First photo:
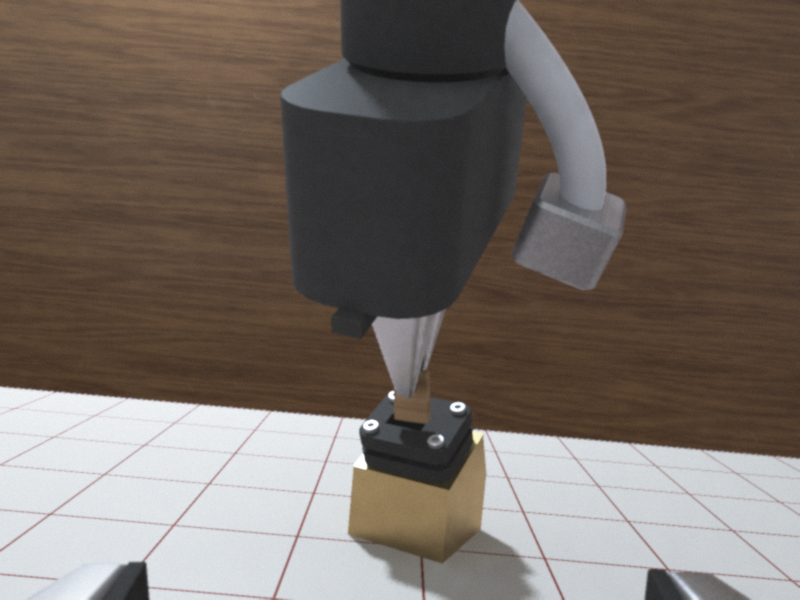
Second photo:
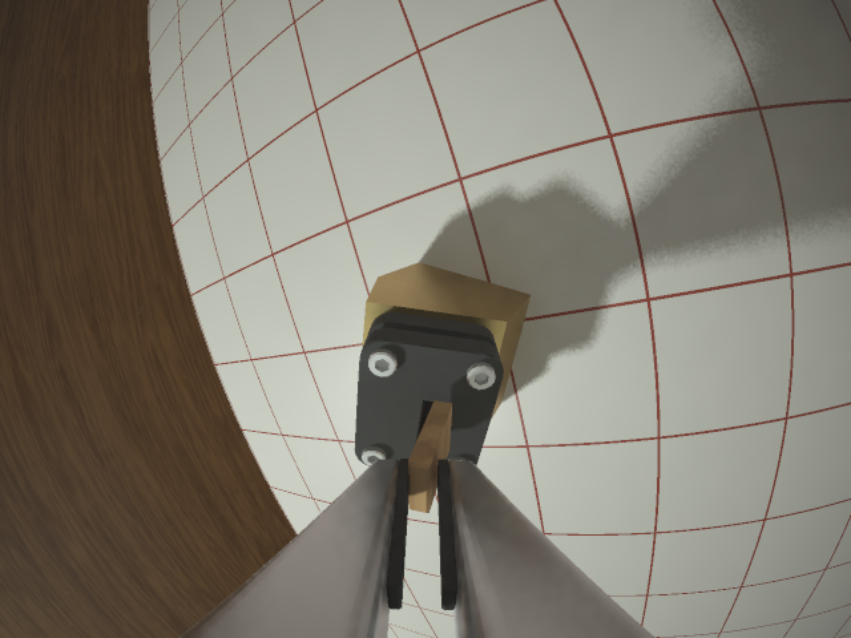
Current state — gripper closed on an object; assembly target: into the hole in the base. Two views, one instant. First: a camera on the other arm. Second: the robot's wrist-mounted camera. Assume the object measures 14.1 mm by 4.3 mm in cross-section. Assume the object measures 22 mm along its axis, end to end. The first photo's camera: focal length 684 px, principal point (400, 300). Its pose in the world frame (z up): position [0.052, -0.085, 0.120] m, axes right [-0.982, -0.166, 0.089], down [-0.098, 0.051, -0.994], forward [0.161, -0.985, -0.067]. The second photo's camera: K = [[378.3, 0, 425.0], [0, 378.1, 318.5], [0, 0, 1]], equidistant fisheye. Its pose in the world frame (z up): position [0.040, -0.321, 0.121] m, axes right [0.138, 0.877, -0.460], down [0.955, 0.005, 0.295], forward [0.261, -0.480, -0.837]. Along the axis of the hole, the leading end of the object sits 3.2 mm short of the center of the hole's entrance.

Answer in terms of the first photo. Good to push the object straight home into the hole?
No. Tilt the object's back end 6 degrees left and 11 degrees closer to the camera, pivoting on its tip. Roll it 7 degrees clockwise, as seen from its back end. Shift the object 2.6 mm left and 3.8 mm farther from the camera. Then slide it straight in.
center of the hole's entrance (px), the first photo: (406, 422)
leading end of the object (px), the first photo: (412, 420)
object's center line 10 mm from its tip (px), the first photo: (412, 397)
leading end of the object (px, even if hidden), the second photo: (442, 424)
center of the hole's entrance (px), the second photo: (432, 428)
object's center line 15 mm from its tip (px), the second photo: (427, 467)
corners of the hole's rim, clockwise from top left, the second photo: (424, 401), (450, 404), (439, 452), (416, 449)
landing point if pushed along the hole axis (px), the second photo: (442, 416)
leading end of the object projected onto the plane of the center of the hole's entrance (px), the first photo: (413, 426)
